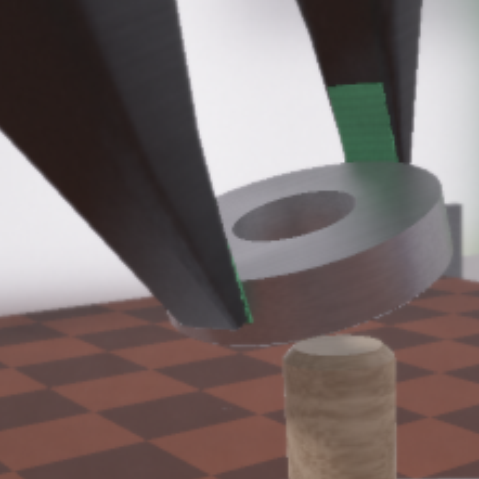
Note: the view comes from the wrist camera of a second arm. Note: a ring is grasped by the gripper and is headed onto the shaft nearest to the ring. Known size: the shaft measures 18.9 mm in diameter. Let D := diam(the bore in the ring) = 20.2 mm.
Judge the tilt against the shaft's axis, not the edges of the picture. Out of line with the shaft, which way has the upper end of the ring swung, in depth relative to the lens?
Toward the lens
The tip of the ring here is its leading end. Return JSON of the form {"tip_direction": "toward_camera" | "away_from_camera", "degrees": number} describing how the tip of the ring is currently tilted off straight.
{"tip_direction": "away_from_camera", "degrees": 13}
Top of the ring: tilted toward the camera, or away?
Toward
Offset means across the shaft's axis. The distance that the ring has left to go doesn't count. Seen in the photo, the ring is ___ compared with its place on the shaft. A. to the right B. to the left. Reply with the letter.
B
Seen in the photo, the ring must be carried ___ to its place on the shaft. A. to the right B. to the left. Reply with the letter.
A
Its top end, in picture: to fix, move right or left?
right
